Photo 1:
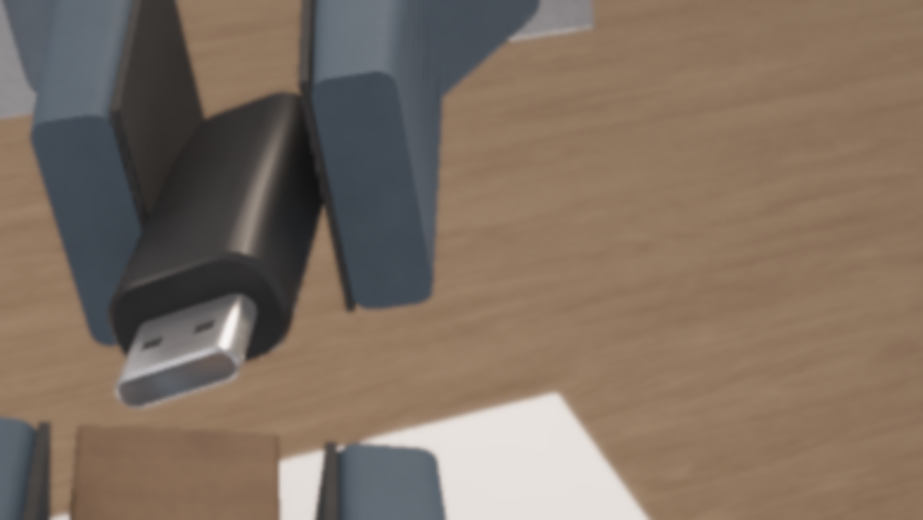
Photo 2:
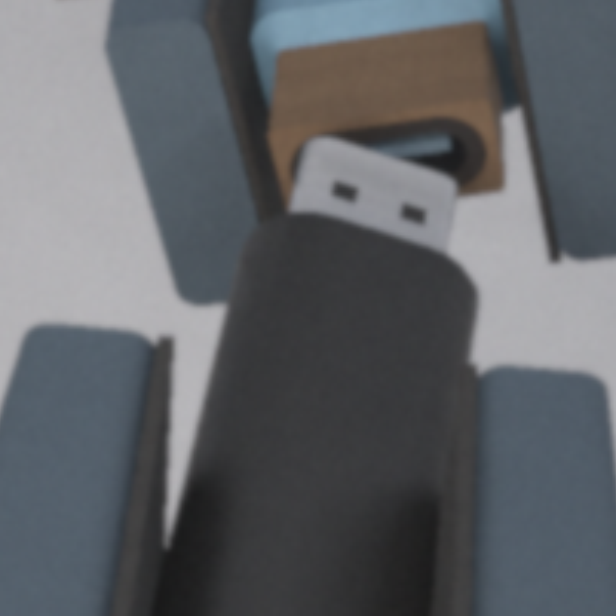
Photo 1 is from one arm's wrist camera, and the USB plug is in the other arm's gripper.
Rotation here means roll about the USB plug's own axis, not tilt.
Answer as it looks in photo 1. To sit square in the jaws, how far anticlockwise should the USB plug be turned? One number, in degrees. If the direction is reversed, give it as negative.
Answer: -14
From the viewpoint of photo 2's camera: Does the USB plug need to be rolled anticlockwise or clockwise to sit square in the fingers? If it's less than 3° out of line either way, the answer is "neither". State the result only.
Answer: Anticlockwise
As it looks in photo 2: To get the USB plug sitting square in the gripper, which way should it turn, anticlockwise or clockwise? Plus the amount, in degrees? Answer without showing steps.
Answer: 14° anticlockwise
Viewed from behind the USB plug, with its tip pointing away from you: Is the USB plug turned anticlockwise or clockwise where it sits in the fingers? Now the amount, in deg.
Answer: 14° clockwise
